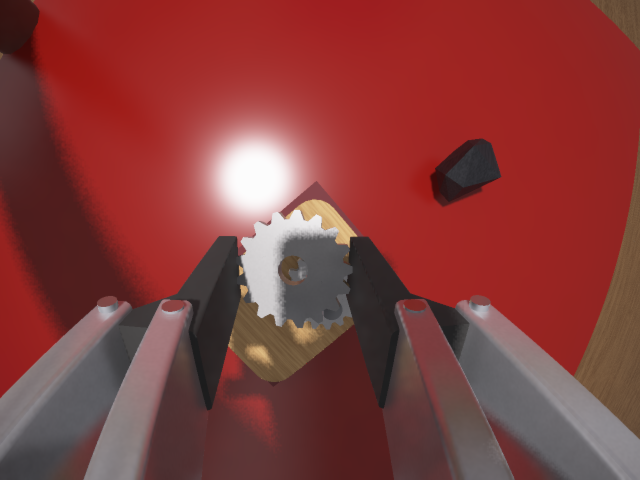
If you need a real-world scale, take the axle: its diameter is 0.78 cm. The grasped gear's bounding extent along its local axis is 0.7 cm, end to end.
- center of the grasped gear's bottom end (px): (295, 267)
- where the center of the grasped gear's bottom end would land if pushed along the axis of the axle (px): (295, 264)
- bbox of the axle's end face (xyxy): [321, 300, 342, 320]
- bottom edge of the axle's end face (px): (332, 320)
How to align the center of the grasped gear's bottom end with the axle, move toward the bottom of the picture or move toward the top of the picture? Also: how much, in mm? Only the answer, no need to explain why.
down, 17.5 mm
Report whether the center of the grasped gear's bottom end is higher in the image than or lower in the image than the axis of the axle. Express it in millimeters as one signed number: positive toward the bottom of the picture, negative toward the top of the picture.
-17.5
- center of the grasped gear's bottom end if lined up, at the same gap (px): (335, 317)
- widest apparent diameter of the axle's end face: 21 px
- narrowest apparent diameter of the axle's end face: 20 px
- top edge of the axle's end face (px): (332, 300)
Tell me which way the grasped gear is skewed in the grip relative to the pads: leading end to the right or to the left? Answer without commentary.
right
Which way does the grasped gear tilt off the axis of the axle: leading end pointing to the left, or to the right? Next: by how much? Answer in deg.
right, 6 degrees
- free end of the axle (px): (332, 310)
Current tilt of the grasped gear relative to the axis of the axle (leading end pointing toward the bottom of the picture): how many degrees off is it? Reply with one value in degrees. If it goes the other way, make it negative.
0
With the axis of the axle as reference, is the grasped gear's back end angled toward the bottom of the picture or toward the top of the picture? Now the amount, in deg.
0 degrees
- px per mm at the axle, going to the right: 2.7
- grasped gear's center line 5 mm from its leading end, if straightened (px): (295, 269)
